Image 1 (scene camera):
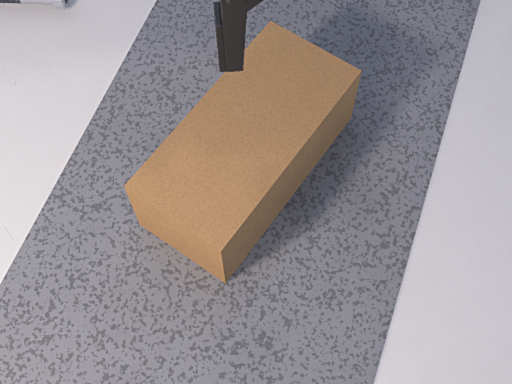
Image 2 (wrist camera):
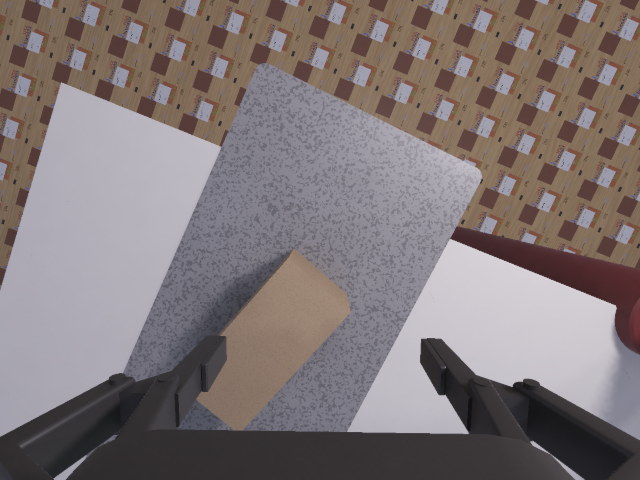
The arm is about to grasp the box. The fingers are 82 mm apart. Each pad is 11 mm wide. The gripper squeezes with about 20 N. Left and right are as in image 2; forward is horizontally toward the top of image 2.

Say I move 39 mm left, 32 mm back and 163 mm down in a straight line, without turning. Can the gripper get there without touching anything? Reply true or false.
true
